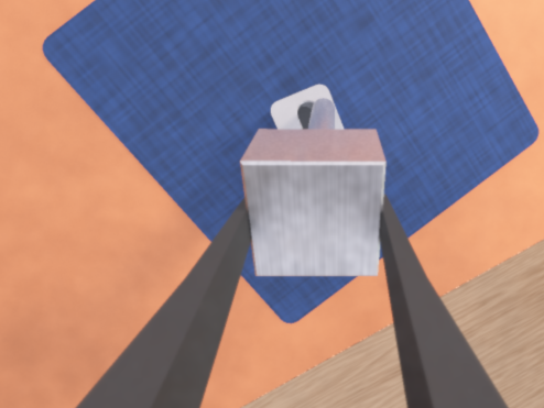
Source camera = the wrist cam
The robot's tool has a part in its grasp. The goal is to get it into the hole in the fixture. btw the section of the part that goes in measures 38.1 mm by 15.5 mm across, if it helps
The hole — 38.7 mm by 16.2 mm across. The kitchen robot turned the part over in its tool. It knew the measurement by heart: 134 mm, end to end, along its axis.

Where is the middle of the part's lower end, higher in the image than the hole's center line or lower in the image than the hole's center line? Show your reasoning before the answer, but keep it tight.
Tip at (323, 125), hole at (314, 128)
Gap along the axis ≈ 7.5 mm
Pushed straight in, it lands at (322, 125)
Its miss has a component of 2.6 px up in the image
Scale that way ≈ 1.42 px/mm
Offset = 2.6 / 1.42 = 1.8 mm
So: higher

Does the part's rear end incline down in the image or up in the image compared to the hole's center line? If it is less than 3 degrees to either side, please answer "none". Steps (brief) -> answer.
Tip at (323, 125)
50 mm back along its center line: (321, 150)
If it were straight, that would be at (333, 124)
The difference has a component of 26.5 px down in the image
At about 1.74 px/mm, that's 26.5 / 1.74 = 15.2 mm
Its rear end leans asin(15.2 / 50) = 18° that way, so its tip points up in the image
So: down

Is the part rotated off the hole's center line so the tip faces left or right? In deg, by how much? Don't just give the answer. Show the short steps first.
Tip at (323, 125)
50 mm back along its center line: (321, 150)
If it were straight, that would be at (333, 124)
The difference has a component of 11.3 px left
At about 1.7 px/mm, that's 11.3 / 1.7 = 6.6 mm
Its rear end leans asin(6.6 / 50) = 8° that way, so its tip points right
So: right, 8 degrees

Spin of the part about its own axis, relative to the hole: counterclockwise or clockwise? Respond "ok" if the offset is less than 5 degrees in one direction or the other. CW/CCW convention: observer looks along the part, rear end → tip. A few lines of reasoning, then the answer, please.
Across its tip, its midline runs from (312, 125) to (334, 125)
Matched to the hole, that would run from (313, 129) to (334, 121)
So it's rolled about 21° clockwise
So: clockwise

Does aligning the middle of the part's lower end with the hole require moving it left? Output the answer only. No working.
yes

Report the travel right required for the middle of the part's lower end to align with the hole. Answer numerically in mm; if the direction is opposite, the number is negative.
-5.6
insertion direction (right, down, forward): [-0.15, -0.21, 0.97]
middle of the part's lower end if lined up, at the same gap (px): (315, 128)
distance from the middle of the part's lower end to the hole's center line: 5.9 mm
